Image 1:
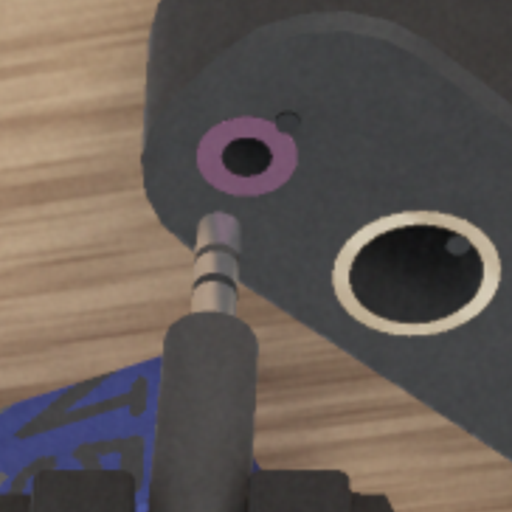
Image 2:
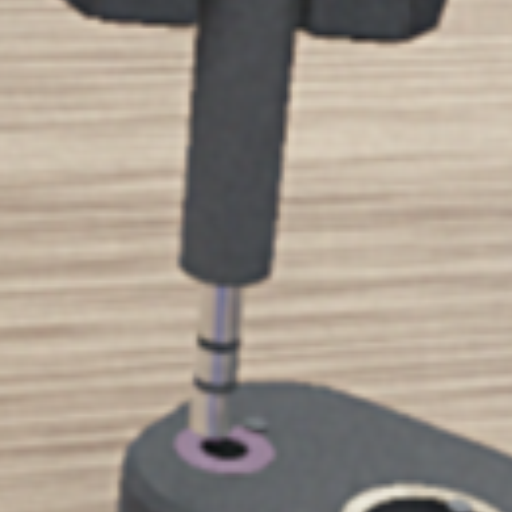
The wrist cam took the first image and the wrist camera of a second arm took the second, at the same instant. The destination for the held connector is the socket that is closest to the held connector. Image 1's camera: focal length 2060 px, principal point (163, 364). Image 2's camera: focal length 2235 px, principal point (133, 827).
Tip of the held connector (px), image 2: (211, 432)
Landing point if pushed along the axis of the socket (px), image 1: (220, 195)
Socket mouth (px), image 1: (246, 156)
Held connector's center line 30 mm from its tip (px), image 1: (199, 503)
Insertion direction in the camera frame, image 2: [-0.09, 0.78, 0.62]
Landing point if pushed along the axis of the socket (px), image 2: (205, 473)
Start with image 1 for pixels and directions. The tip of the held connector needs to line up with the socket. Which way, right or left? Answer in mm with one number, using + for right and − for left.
2
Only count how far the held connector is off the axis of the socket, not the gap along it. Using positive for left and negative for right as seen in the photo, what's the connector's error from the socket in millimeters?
+2 mm
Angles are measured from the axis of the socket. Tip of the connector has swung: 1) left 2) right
2
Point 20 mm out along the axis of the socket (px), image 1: (246, 327)
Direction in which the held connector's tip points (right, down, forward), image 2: [-0.06, 0.78, 0.63]
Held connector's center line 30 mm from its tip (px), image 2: (244, 54)
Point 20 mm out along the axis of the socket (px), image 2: (255, 216)
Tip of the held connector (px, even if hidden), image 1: (219, 225)
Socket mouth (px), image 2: (224, 448)
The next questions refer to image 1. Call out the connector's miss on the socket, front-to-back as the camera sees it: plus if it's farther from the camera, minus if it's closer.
+4 mm
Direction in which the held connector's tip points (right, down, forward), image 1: [0.07, -0.70, 0.71]
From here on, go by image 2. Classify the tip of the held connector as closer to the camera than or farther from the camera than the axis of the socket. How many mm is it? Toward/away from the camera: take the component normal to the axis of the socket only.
Closer, 4 mm
